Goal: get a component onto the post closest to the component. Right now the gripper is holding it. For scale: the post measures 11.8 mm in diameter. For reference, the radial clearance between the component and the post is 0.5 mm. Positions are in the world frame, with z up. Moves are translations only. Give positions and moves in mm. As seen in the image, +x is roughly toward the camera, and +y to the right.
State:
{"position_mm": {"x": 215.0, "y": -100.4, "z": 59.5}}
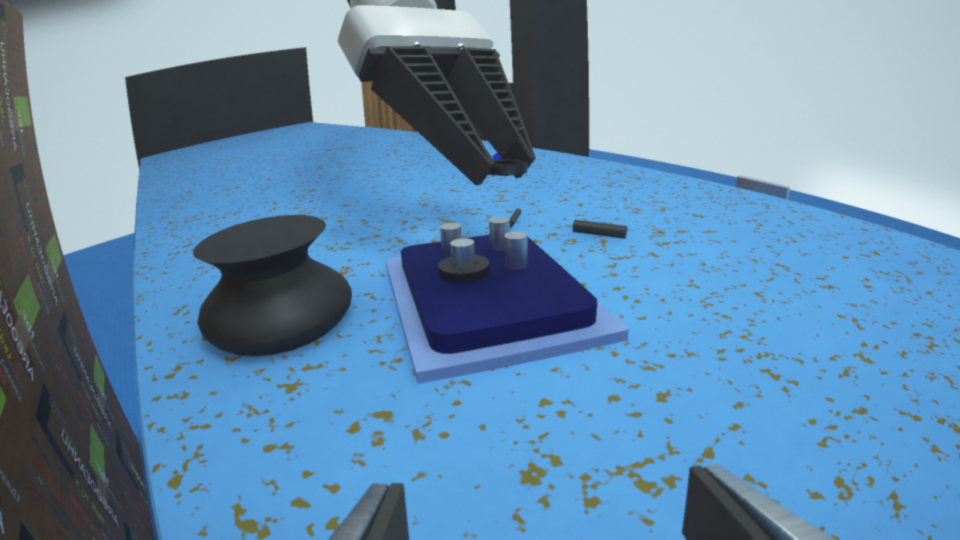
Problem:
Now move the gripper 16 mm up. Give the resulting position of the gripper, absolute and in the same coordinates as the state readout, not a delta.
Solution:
{"x": 215.0, "y": -100.4, "z": 75.5}
